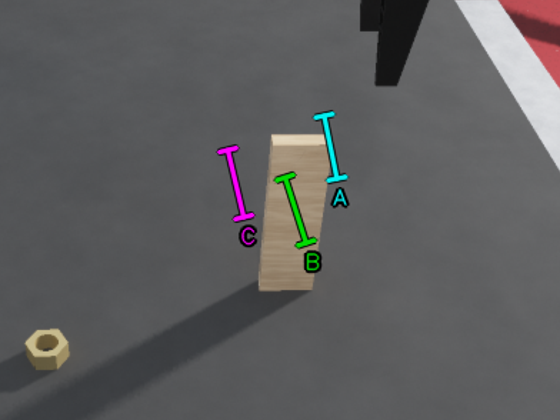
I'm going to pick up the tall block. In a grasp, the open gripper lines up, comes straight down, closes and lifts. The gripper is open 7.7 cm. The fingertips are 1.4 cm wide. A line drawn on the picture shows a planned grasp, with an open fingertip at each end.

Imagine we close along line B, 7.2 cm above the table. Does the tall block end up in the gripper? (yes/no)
yes
